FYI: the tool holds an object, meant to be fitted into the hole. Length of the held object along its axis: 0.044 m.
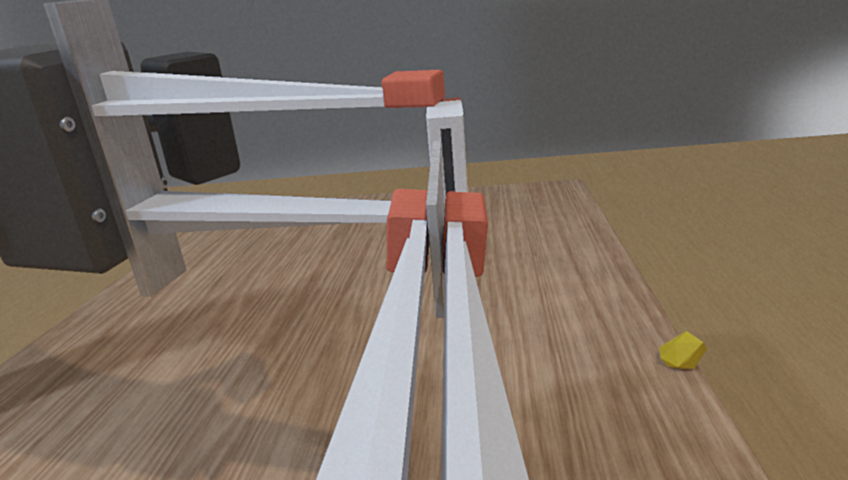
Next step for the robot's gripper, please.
Shift the object 2.6 mm right. Then guide it straight in.

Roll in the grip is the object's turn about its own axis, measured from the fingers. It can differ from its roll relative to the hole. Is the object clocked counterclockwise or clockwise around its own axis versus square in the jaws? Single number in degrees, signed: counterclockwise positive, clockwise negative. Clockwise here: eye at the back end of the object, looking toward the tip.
6
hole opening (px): (448, 174)
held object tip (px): (440, 188)
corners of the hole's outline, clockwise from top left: (440, 128), (451, 127), (457, 218), (446, 218)
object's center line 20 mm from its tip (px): (438, 217)
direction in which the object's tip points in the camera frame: [0.04, -0.43, 0.90]
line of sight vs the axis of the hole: 19°
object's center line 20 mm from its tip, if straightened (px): (440, 216)
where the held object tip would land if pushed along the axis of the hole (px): (440, 174)
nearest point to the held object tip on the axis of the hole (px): (449, 188)
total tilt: 1°
